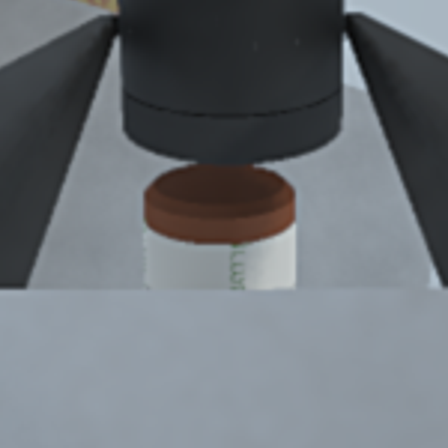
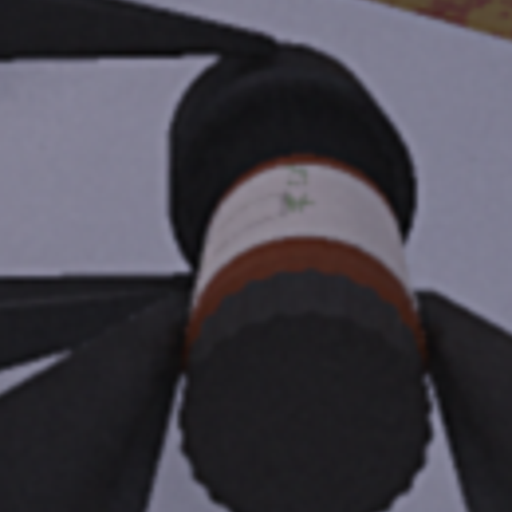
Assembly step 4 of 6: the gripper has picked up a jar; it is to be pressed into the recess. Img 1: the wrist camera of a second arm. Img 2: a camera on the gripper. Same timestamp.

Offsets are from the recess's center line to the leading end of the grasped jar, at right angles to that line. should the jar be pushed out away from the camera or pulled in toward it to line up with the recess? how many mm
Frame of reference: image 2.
pulled in toward the camera, 2.5 mm
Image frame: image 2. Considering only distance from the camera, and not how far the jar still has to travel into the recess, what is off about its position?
It is too far from the camera
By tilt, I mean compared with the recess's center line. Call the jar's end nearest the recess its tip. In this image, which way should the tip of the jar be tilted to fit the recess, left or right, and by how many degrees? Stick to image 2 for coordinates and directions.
Left, 6.2 degrees
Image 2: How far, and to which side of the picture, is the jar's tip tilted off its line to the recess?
6.2° to the right
